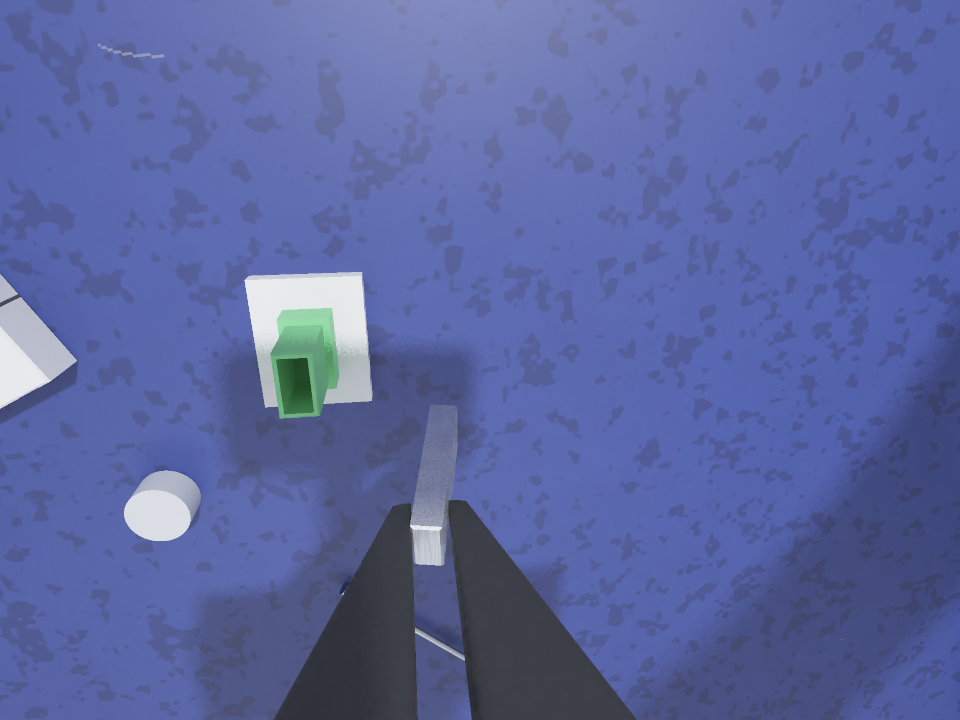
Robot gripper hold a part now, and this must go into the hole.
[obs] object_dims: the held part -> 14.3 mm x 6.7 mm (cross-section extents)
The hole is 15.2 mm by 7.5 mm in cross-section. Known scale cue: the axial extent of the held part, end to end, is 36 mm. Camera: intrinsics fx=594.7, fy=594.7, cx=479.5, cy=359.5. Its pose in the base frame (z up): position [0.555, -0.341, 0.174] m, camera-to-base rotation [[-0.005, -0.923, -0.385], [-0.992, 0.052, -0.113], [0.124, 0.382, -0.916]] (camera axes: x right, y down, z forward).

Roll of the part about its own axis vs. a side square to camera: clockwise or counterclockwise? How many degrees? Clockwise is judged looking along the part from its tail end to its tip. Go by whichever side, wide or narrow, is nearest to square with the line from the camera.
Counterclockwise, 7°
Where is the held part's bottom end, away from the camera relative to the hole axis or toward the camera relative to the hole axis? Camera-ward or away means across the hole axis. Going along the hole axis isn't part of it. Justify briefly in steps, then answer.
Tip at [444, 423], hole at [295, 386]
Gap along the axis ≈ 4.8 mm
Pushed straight in, it lands at [443, 414]
Its miss has a component of 16.1 px away from the camera
Scale that way ≈ 3.49 px/mm
Offset = 16.1 / 3.49 = 4.6 mm
=> Away
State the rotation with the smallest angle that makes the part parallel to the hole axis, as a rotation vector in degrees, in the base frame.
[10, 18, 0]
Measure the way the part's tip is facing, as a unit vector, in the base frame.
[0.30, -0.18, -0.94]
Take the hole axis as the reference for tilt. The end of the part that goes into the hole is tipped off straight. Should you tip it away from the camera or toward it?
away
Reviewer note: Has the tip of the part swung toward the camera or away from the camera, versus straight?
The tip has swung 19° toward the camera.
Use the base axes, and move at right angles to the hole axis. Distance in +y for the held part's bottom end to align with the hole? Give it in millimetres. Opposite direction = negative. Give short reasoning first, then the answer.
Move right ≈ -38.0 mm, along [-0.16, -0.99, 0.00]
Move away from the camera ≈ -4.6 mm, along [-0.99, 0.16, 0.00]
y: -38.0 × -0.99 + -4.6 × 0.16 = 36.9 mm
=> 36.9
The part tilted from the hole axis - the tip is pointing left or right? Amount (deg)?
Right, 7°
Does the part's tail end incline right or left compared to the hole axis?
Left
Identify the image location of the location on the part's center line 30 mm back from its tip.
[430, 523]
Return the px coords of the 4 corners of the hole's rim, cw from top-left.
[275, 359], [307, 357], [314, 412], [284, 414]
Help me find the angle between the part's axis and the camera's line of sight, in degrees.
47°
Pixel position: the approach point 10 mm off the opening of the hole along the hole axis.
[288, 404]
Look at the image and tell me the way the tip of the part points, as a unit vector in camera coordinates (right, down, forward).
[0.06, -0.65, 0.76]
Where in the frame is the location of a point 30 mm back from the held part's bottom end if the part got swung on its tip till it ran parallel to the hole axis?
[454, 491]
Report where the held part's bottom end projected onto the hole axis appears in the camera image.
[292, 394]
